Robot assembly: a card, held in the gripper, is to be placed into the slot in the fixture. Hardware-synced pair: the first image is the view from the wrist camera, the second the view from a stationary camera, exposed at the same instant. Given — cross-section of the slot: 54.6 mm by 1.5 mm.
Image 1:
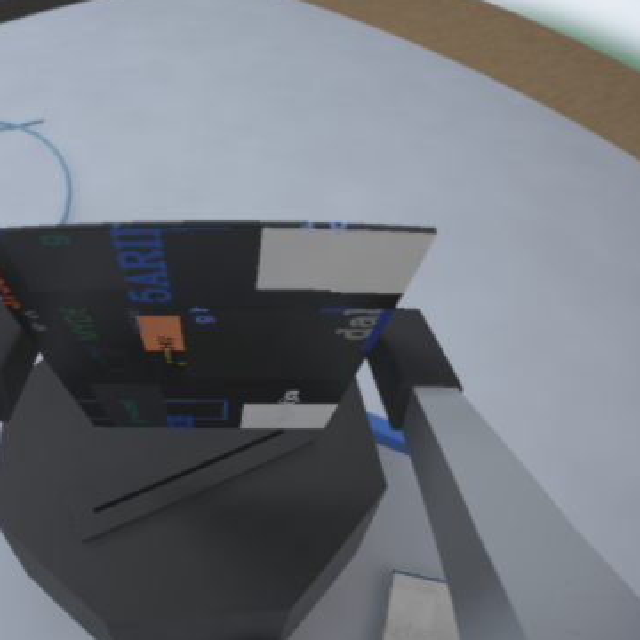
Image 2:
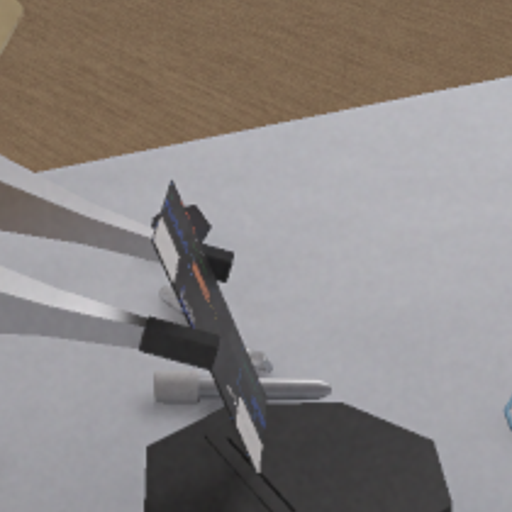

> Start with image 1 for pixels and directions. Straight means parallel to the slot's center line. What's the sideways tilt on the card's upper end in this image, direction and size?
Left, 2°
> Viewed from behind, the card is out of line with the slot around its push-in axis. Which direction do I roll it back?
Counterclockwise
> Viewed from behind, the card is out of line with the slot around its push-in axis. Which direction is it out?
Clockwise
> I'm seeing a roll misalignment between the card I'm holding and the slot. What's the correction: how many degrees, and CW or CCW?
28° CCW
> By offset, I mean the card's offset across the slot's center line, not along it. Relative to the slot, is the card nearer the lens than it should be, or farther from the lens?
Farther
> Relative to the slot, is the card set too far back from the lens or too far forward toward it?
Too far back from the lens, 1 mm.
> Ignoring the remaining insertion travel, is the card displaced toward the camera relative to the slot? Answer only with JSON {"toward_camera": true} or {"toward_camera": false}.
{"toward_camera": false}
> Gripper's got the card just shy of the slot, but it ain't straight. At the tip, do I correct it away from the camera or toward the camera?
Toward
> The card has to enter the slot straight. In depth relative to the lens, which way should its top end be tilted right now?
Away from the lens
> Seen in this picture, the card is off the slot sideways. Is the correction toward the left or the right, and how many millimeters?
Toward the left, 4 mm
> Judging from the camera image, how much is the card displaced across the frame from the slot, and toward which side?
4 mm toward the right
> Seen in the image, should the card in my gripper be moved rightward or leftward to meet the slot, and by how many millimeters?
Leftward, 4 mm
